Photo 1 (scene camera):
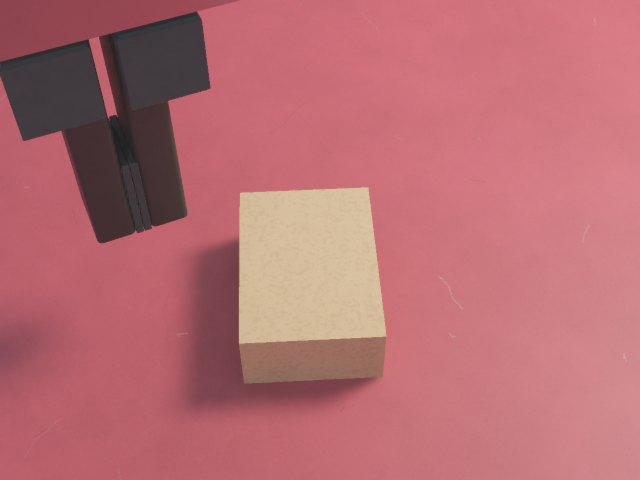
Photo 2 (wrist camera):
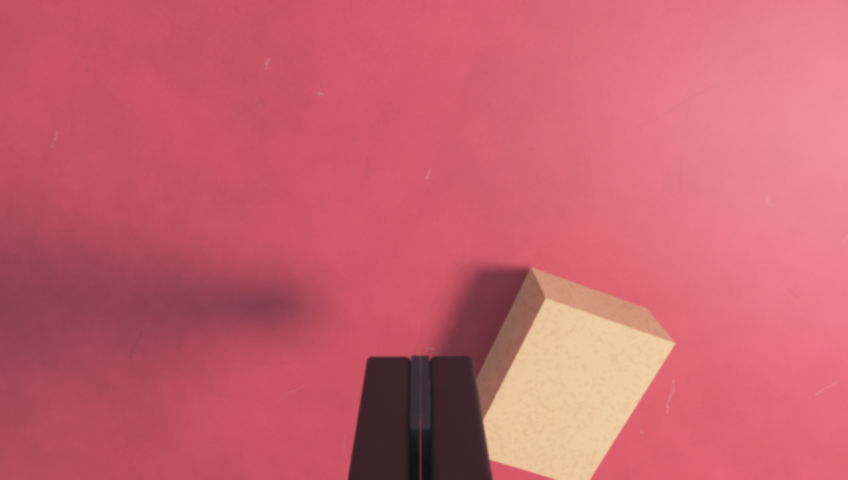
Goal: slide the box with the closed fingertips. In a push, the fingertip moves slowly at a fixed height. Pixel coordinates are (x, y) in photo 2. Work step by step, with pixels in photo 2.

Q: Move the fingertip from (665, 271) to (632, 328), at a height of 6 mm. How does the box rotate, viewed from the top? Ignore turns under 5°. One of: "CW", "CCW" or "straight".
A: Center of mass: (558, 379)
Looking along the push, its line passes 19 mm left of the center of mass.
Pushing on the left turns it clockwise.
Answer: CW
